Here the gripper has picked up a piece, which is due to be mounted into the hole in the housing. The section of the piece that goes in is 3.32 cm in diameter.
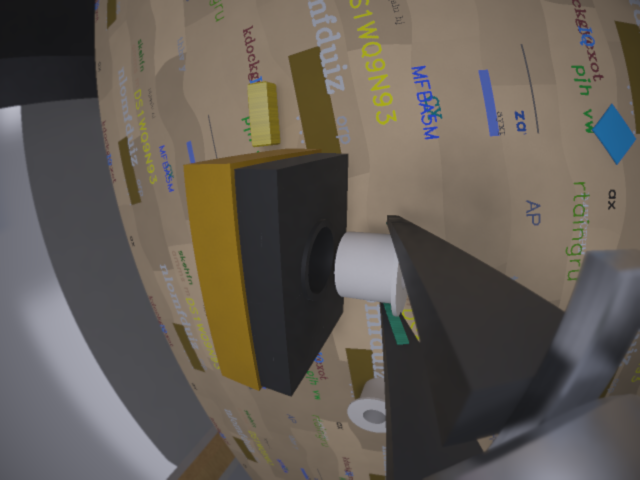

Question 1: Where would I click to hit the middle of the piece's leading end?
(347, 264)
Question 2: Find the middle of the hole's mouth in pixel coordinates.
(322, 260)
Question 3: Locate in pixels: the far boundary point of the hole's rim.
(332, 262)
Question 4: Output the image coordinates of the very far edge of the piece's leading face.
(357, 265)
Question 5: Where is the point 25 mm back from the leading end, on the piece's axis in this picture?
(396, 269)
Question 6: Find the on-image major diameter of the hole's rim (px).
69 px
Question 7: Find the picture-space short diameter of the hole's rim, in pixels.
23 px
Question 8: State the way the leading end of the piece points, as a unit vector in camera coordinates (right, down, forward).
[-0.90, -0.07, 0.43]
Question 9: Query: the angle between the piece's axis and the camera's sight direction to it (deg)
70°
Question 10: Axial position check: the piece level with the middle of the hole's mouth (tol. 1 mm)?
No
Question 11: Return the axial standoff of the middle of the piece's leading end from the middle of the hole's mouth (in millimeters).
11.2 mm
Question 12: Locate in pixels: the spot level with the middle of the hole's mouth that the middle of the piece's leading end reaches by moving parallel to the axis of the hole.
(326, 260)
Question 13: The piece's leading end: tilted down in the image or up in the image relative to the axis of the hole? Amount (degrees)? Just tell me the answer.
Down, 3°
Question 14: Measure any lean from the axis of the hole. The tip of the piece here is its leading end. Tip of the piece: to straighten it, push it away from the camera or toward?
Toward
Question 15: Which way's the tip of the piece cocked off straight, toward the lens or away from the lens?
Away
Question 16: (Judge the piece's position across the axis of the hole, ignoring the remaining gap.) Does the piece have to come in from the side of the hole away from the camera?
Yes
